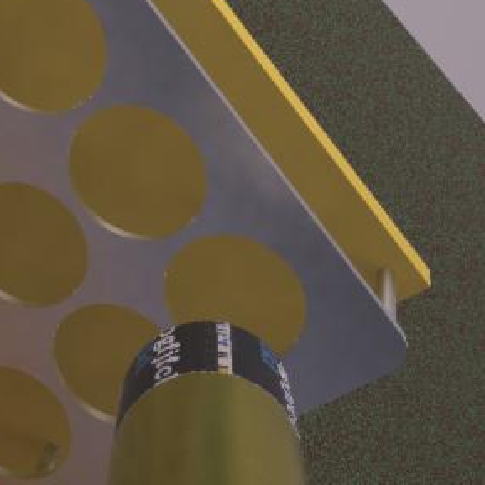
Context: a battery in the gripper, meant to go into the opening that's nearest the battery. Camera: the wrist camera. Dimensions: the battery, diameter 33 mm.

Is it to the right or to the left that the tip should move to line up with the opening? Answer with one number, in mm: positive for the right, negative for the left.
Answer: -0.7

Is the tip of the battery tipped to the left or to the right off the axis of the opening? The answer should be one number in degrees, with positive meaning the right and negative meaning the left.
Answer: -10

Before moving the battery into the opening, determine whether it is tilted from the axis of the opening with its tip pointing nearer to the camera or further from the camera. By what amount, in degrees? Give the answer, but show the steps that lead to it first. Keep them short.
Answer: Tip at (206, 406)
10 mm back along its center line: (206, 442)
If it were straight, that would be at (193, 451)
The difference has a component of 11.1 px nearer to the camera
At about 4.55 px/mm, that's 11.1 / 4.55 = 2.4 mm
Its tail end leans asin(2.4 / 10) = 14° that way, so its tip points further from the camera
Answer: Further, 14°

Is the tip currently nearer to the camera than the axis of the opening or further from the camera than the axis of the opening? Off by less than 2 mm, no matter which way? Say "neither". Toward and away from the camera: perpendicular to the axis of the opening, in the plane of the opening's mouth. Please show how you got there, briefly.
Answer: Tip at (206, 406), opening at (233, 300)
Gap along the axis ≈ 34.9 mm
Pushed straight in, it lands at (240, 286)
Its miss has a component of 16.4 px nearer to the camera
Scale that way ≈ 3.69 px/mm
Offset = 16.4 / 3.69 = 4.4 mm
Answer: Nearer

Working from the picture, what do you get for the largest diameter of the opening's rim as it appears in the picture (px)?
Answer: 150 px

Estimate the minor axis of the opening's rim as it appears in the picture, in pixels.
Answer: 123 px

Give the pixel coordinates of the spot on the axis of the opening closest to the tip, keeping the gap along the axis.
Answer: (198, 423)
